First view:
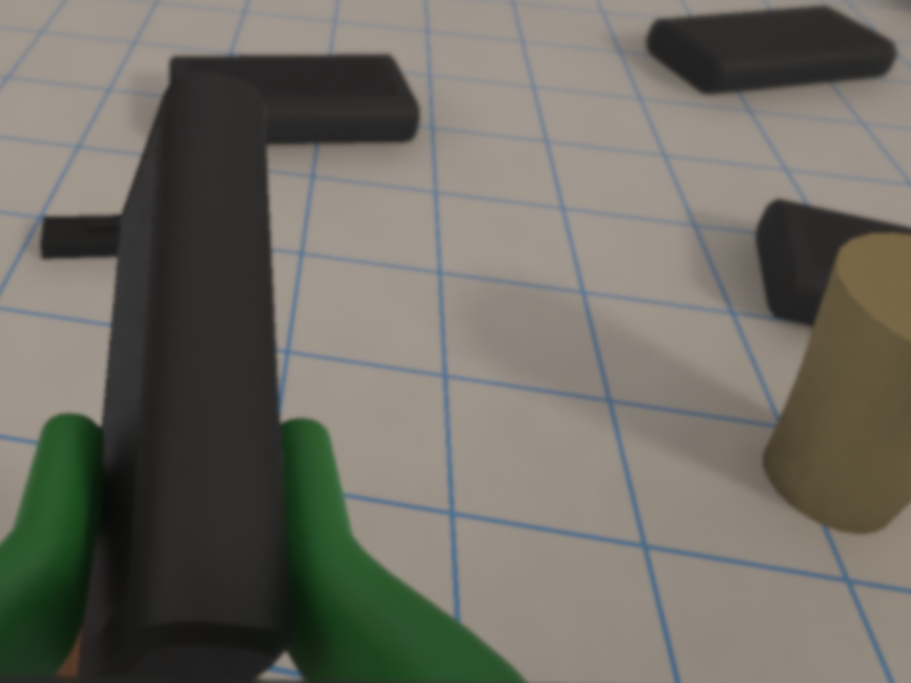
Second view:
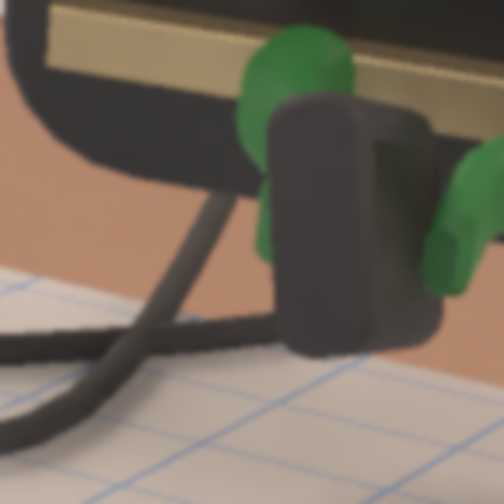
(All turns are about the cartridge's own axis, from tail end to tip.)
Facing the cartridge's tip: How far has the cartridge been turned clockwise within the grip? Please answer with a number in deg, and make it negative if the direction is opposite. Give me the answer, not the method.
-15
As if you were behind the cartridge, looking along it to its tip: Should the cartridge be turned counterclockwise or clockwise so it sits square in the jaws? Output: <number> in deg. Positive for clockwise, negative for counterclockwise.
-15
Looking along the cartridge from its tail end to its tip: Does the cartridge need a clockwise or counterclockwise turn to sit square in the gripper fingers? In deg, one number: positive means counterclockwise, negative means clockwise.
15
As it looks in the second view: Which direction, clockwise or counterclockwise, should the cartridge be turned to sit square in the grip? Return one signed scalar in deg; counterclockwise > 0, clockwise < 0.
-15
